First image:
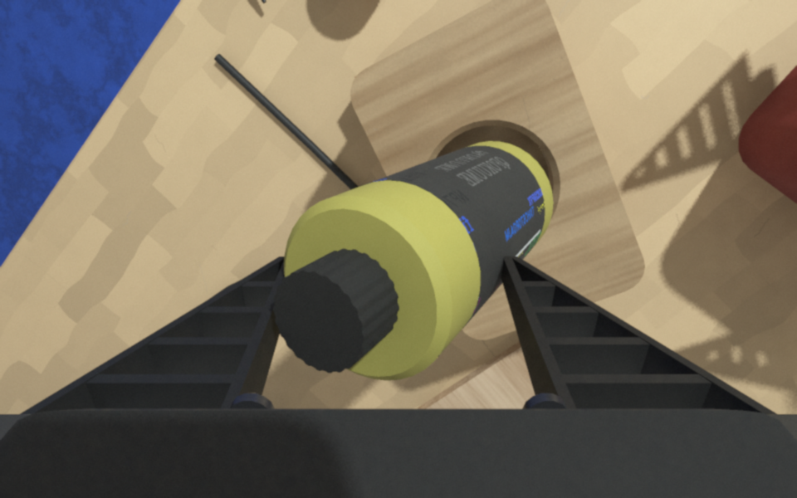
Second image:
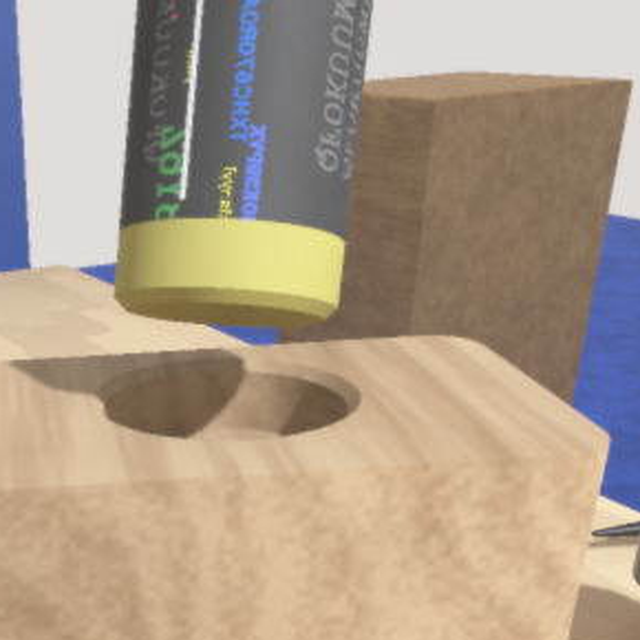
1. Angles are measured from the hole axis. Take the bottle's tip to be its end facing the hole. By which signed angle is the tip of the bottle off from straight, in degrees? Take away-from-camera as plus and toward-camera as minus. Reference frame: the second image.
-20°

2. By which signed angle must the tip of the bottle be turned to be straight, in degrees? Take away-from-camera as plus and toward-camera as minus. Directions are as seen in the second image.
+20°

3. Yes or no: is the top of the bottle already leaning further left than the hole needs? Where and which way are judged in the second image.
no

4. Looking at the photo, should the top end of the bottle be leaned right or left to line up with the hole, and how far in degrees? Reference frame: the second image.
Left, 4°

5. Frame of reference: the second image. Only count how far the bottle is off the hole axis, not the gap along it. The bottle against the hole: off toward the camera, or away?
toward the camera

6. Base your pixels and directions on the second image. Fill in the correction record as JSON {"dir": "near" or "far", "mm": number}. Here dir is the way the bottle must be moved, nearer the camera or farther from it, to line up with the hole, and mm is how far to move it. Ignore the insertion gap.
{"dir": "far", "mm": 1}

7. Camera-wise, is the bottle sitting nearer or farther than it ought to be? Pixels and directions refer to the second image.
nearer

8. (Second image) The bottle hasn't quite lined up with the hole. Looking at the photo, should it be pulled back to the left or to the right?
It should be pulled back to the right.

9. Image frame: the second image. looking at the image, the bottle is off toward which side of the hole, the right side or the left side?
the left side

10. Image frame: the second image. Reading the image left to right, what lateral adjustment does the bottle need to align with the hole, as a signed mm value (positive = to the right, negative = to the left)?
+1 mm
